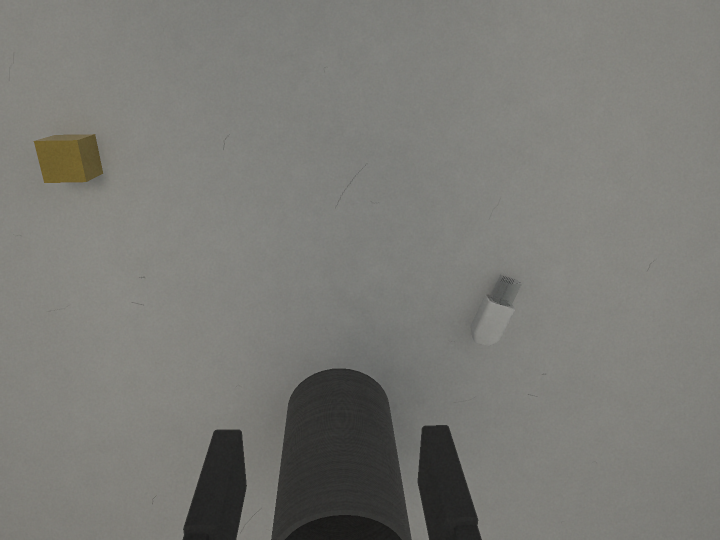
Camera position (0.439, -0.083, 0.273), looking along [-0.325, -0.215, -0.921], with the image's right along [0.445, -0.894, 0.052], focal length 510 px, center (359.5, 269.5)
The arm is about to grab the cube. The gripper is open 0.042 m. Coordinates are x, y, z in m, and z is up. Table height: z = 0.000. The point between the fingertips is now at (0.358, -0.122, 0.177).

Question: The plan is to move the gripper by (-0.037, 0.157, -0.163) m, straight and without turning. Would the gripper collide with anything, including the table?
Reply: Yes.

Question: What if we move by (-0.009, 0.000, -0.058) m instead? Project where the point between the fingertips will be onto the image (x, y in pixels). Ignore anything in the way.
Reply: (321, 355)

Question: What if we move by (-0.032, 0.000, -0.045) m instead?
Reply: (292, 429)

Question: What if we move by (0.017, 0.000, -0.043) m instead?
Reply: (355, 316)

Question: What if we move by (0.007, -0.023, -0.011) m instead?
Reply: (421, 435)

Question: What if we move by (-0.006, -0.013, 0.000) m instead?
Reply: (371, 491)

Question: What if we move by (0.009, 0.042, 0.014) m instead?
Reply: (156, 407)

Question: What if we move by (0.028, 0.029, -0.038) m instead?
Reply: (282, 256)
